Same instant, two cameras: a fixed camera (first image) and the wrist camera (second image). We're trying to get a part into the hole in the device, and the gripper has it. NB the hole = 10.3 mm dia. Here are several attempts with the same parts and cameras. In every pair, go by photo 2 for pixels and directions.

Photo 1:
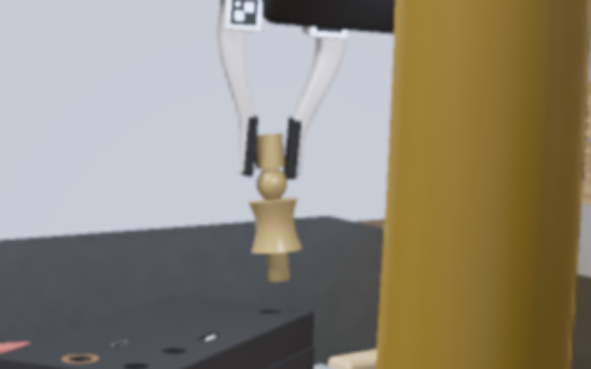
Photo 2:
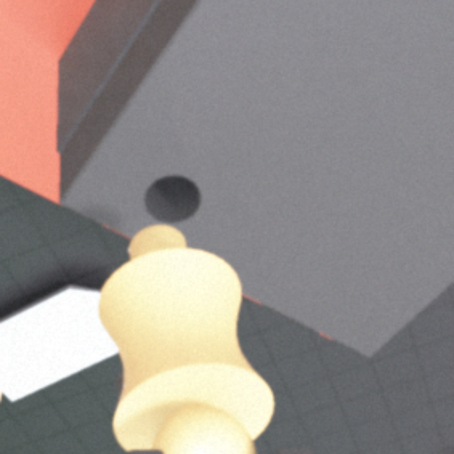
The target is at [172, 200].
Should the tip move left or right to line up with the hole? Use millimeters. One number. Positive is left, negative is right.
-3.7

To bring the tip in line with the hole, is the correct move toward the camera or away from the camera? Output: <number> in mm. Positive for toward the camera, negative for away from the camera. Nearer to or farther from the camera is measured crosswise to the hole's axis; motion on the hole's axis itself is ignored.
-1.6

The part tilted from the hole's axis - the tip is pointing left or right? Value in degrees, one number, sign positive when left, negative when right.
4.1

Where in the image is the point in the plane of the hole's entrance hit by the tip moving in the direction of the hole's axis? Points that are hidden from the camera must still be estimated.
[151, 195]

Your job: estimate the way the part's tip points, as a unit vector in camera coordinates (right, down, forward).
[-0.15, -0.76, 0.63]

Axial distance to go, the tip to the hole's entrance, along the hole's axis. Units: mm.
15.1 mm

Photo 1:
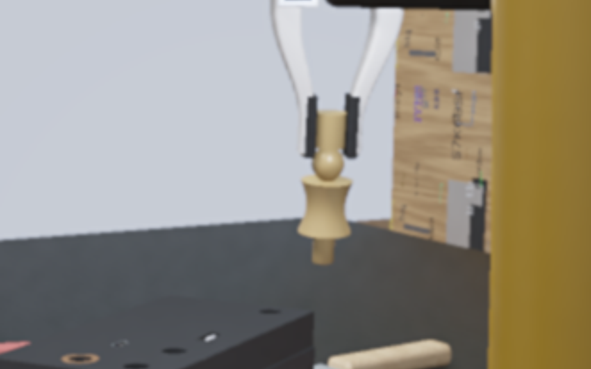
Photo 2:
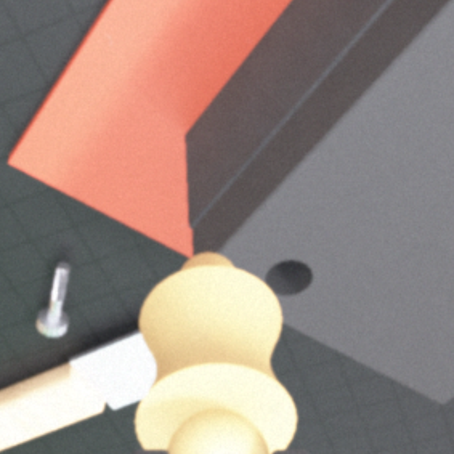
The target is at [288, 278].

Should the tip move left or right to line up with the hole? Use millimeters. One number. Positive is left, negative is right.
-15.6

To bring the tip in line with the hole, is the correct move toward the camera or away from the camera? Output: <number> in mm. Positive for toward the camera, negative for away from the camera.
-28.9

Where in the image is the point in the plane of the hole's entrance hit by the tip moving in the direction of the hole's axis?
[202, 179]

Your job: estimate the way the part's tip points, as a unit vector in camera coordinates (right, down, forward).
[0.00, -0.68, 0.73]

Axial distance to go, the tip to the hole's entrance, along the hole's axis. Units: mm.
28.0 mm

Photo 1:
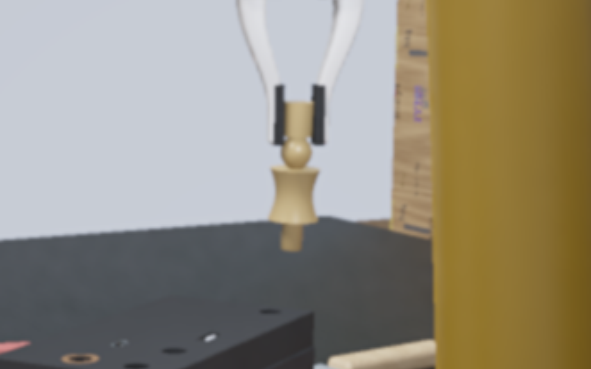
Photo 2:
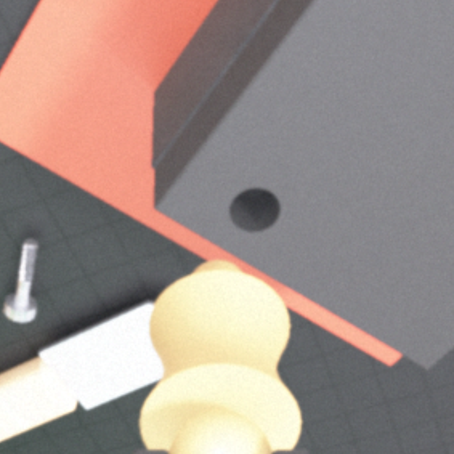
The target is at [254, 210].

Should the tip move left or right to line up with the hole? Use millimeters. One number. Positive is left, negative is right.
-8.3

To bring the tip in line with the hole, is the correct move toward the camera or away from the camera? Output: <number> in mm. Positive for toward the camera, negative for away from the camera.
-5.1

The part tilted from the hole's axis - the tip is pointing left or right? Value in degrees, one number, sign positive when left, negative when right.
-1.4

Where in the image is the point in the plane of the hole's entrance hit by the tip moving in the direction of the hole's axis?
[211, 194]

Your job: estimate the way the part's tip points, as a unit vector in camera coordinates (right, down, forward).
[0.03, -0.65, 0.76]

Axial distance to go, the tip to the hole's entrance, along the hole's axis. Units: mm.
30.2 mm

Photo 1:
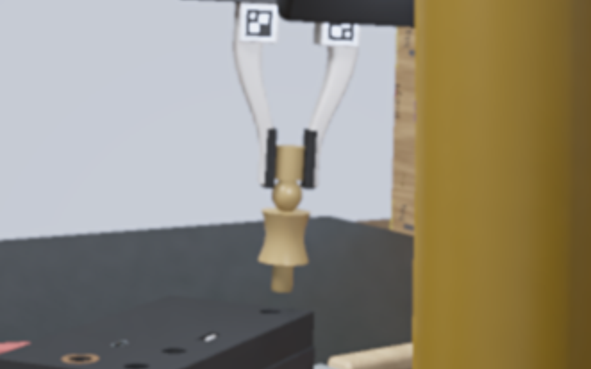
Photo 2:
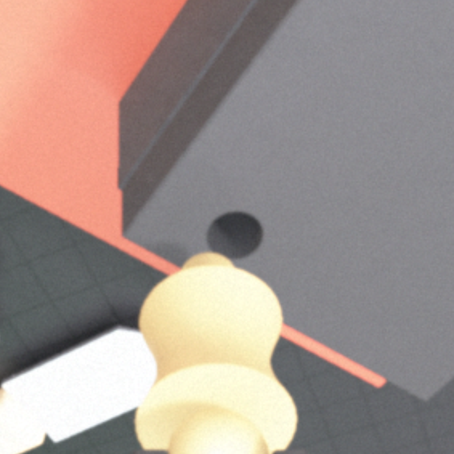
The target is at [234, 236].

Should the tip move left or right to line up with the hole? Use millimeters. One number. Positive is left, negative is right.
-5.7

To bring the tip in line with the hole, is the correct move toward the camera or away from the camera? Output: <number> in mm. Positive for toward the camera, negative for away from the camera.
0.6

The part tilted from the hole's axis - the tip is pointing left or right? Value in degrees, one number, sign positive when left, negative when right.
-2.2

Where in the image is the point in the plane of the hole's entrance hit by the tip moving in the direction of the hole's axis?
[204, 243]

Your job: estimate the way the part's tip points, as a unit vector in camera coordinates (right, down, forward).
[0.00, -0.68, 0.73]

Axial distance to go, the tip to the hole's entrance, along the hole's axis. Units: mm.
9.7 mm

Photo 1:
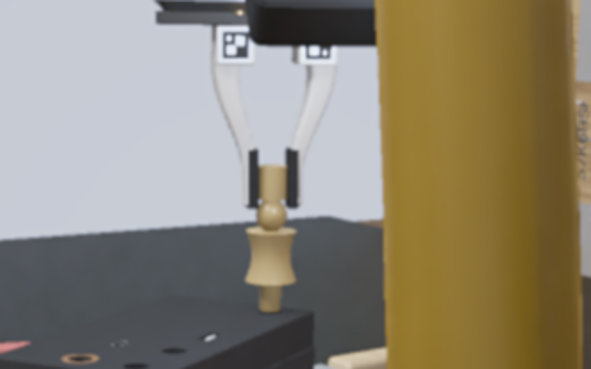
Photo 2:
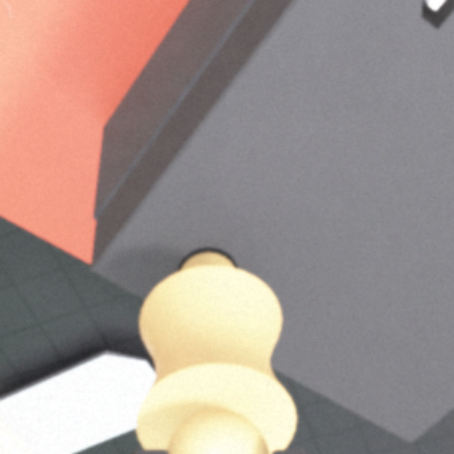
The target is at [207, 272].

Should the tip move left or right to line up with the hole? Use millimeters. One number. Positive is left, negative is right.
0.0

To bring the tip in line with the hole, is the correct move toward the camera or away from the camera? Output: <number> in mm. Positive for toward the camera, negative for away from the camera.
0.0

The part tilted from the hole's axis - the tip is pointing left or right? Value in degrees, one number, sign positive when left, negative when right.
0.0

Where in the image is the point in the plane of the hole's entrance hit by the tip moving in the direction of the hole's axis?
[207, 272]

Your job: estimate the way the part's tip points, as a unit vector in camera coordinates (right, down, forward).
[0.00, -0.68, 0.73]

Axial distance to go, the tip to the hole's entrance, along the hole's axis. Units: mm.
0.7 mm
